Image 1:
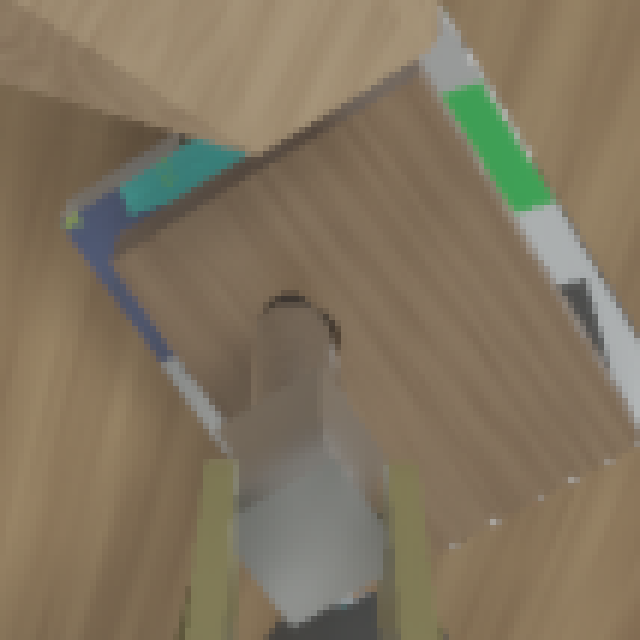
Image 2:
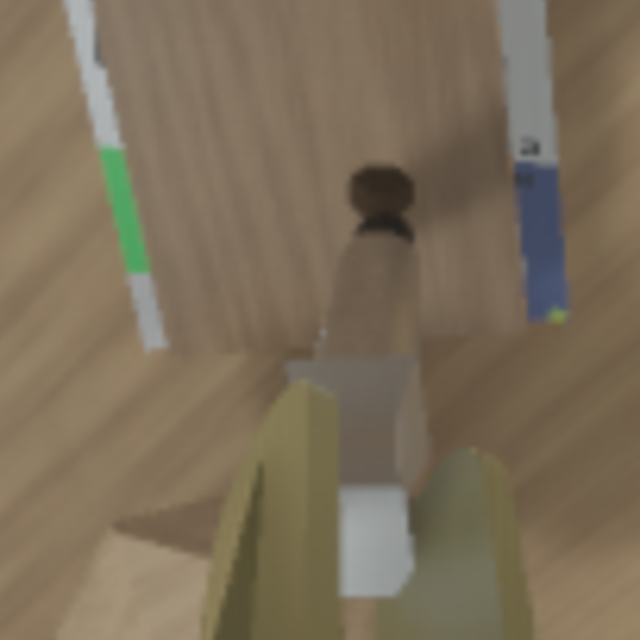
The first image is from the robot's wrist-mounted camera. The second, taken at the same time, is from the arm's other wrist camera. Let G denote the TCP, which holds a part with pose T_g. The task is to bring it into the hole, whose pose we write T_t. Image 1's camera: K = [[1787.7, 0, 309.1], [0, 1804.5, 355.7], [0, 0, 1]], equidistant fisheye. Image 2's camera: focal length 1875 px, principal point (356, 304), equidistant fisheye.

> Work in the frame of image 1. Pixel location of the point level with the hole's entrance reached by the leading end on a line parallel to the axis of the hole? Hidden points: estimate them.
(289, 309)

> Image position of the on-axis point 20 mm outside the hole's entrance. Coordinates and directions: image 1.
(309, 411)

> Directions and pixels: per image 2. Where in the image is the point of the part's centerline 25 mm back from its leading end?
(366, 363)

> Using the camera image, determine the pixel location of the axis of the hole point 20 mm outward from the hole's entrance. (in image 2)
(375, 291)

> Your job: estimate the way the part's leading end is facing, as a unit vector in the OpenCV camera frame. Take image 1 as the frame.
[-0.05, -0.42, 0.91]

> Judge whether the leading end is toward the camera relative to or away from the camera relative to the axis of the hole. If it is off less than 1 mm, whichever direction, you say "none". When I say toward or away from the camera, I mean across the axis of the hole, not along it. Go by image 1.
Toward

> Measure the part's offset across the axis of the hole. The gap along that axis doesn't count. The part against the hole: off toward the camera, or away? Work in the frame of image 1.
toward the camera

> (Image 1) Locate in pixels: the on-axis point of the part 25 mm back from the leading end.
(298, 410)

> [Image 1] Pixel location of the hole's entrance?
(309, 338)

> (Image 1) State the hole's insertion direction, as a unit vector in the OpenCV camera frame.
[0.00, -0.42, 0.91]

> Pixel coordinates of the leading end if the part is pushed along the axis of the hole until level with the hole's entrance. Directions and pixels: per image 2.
(386, 224)

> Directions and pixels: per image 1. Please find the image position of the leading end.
(289, 318)

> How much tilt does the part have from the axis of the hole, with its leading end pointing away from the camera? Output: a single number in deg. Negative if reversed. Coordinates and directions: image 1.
0.4

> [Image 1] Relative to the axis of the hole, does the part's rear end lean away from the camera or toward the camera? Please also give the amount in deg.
0.4° toward

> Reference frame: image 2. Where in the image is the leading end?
(385, 236)

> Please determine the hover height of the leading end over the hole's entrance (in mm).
3

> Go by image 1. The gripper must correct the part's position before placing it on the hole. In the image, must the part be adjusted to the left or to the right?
To the right

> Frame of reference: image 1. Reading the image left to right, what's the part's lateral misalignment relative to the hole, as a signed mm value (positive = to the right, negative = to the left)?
-2 mm

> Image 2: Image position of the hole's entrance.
(381, 192)

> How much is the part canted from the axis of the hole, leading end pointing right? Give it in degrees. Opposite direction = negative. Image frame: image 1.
-2.9

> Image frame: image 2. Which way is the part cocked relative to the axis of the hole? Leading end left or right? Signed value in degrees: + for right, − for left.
2.8

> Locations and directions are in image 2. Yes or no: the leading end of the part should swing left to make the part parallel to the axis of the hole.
Yes
